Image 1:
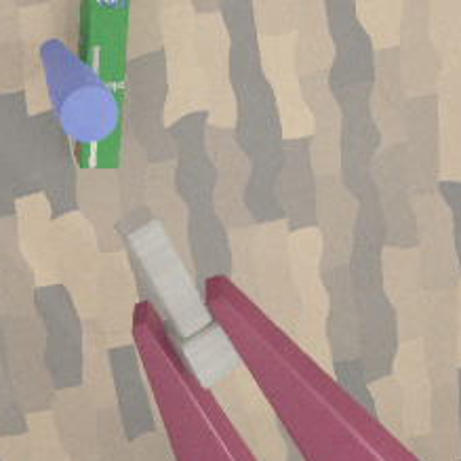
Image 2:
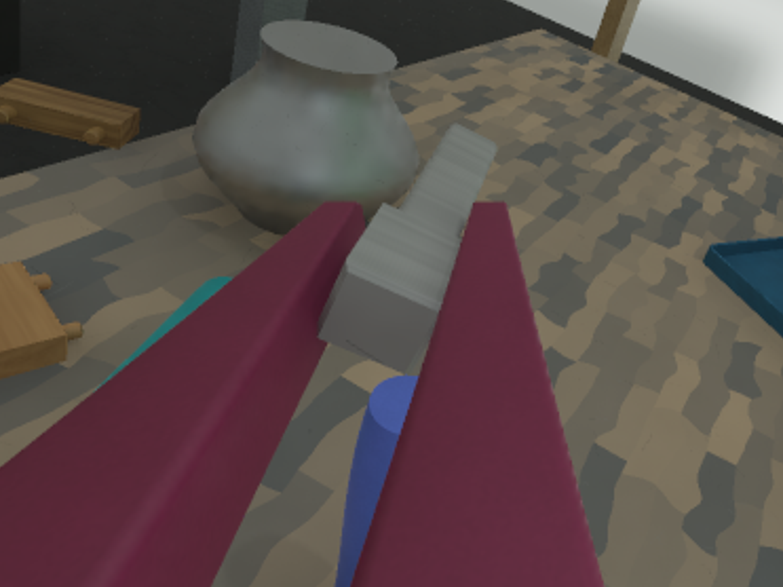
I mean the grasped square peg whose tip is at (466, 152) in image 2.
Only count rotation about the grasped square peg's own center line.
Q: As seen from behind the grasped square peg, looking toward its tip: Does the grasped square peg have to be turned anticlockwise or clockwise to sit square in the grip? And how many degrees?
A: anticlockwise, 28 degrees
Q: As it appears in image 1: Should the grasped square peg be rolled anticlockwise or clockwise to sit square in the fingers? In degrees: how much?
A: clockwise, 28 degrees
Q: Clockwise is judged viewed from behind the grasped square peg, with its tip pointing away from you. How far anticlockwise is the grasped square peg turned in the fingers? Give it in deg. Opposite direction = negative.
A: -28
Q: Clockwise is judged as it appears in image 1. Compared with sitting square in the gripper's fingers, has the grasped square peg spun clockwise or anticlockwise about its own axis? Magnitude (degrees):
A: anticlockwise, 28 degrees
